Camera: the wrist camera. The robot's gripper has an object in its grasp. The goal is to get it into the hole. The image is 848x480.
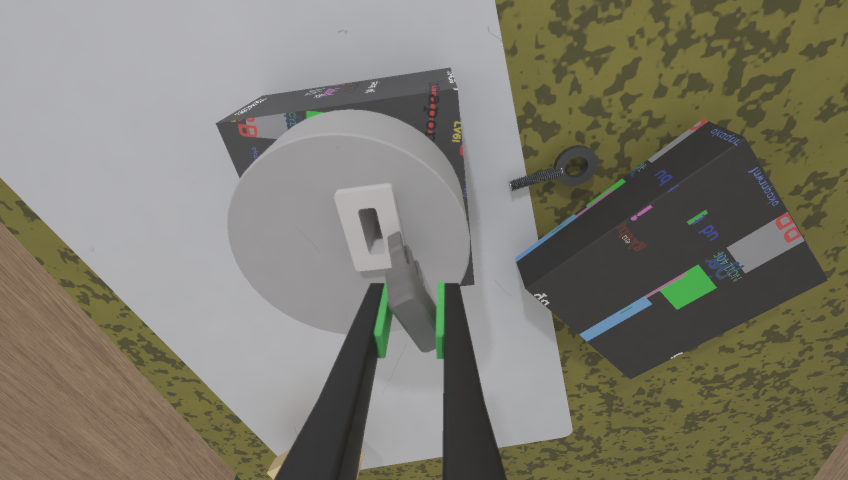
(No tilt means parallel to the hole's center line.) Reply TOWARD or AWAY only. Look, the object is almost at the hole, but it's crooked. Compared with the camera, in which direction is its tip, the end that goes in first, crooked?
AWAY
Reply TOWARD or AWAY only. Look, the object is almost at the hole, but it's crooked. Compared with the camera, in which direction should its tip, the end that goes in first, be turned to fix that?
TOWARD
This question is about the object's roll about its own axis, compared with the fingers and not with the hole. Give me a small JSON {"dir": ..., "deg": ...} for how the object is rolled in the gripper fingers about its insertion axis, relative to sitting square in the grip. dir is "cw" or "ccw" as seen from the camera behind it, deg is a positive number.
{"dir": "ccw", "deg": 24}
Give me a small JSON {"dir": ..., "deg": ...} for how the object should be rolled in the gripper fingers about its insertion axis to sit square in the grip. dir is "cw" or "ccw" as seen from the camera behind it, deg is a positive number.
{"dir": "cw", "deg": 24}
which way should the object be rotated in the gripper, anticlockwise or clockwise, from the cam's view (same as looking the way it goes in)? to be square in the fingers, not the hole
clockwise
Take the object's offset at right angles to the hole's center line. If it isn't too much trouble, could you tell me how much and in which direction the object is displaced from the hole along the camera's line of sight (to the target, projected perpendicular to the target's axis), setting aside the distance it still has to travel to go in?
4.6 mm away from the camera
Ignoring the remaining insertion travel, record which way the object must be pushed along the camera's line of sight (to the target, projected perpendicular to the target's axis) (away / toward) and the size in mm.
Toward, 4.6 mm
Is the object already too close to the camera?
No
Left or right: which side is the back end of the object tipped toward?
Right
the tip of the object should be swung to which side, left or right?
right
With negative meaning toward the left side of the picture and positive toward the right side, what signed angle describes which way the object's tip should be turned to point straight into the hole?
+8°
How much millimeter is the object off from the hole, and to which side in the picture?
10.9 mm to the right
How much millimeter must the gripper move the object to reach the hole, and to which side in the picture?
10.9 mm to the left
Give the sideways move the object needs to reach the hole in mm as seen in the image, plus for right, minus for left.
-10.9 mm
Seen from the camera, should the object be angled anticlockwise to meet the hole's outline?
No
